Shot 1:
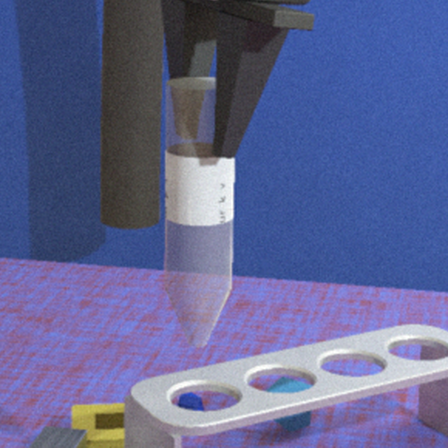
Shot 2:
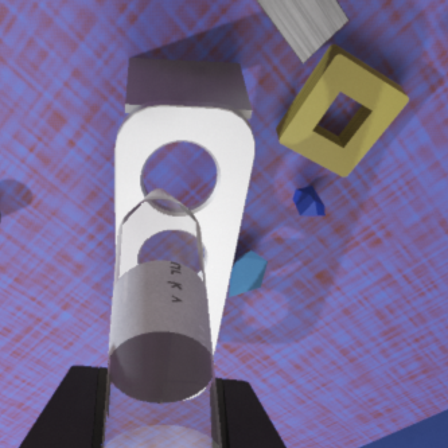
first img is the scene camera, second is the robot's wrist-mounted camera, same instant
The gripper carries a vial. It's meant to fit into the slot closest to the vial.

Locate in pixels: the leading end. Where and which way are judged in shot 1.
[197, 344]
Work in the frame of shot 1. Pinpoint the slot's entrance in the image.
[204, 395]
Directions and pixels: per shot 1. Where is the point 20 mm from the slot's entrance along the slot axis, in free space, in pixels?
[205, 349]
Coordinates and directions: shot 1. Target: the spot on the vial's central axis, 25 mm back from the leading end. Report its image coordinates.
[198, 285]
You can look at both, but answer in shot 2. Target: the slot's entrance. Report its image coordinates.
[180, 180]
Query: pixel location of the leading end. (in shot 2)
[159, 197]
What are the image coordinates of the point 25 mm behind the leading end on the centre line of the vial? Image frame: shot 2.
[159, 239]
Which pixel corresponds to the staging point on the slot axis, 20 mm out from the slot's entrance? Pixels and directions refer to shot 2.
[181, 209]
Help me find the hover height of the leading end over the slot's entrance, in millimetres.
27
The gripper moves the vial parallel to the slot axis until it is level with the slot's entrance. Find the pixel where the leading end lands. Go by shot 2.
[158, 158]
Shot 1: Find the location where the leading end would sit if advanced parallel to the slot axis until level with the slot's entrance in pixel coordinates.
[196, 407]
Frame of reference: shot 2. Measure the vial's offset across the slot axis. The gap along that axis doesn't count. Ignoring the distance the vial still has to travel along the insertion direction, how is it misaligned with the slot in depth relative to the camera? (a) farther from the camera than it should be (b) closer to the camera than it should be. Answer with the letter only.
b
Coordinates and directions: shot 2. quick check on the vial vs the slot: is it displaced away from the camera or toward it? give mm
toward the camera, 10 mm
